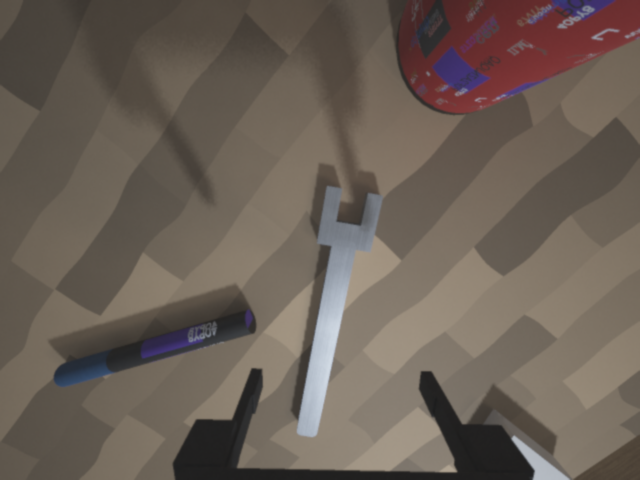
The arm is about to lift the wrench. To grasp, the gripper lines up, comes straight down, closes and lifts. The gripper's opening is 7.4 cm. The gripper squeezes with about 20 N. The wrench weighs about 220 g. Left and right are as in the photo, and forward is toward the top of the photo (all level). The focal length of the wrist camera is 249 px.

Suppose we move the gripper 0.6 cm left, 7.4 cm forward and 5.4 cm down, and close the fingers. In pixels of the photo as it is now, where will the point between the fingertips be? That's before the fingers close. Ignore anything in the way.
(327, 210)

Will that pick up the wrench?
Yes

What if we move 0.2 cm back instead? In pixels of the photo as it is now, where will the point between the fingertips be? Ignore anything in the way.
(340, 382)

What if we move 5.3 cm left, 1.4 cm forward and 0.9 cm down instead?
(233, 340)

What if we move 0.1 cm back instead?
(341, 379)
